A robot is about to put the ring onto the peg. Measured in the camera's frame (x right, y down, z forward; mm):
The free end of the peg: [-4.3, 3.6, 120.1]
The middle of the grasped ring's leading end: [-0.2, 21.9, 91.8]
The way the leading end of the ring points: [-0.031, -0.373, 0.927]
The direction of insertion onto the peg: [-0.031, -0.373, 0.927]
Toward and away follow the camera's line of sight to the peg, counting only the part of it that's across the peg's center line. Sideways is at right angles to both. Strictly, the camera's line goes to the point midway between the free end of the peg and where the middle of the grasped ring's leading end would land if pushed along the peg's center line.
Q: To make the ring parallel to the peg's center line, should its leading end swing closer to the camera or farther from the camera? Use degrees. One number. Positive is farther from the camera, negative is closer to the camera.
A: 0
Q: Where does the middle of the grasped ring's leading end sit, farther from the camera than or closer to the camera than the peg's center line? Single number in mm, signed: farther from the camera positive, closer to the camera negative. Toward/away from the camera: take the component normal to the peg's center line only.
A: 7
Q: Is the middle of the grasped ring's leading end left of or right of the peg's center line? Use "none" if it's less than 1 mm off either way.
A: right
